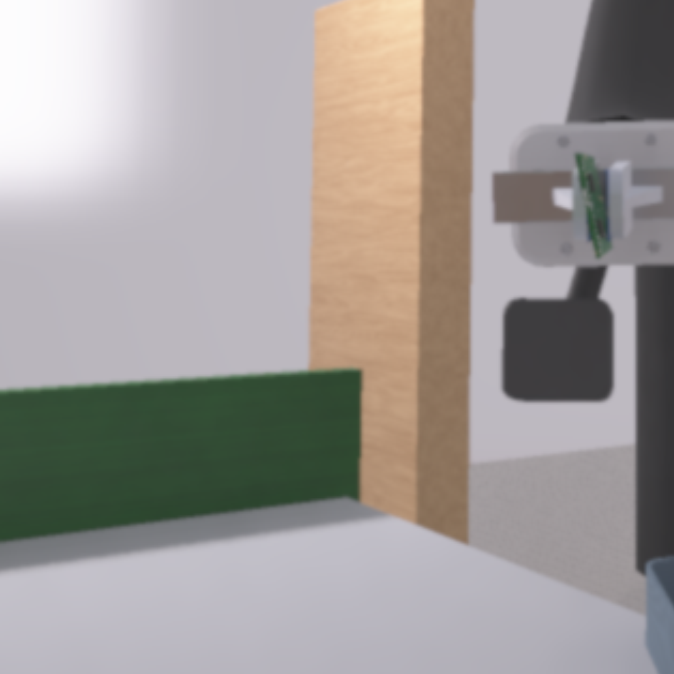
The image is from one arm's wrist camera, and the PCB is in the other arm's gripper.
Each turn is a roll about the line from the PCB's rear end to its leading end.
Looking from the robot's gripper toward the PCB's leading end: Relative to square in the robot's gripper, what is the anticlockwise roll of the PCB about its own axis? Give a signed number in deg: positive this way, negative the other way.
-10

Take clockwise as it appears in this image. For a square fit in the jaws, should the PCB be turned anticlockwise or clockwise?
clockwise

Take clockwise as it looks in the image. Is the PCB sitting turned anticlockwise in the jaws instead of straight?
yes

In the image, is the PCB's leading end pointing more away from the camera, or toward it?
toward

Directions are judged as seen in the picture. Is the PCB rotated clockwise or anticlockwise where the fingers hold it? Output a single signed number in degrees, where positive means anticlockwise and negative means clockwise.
10
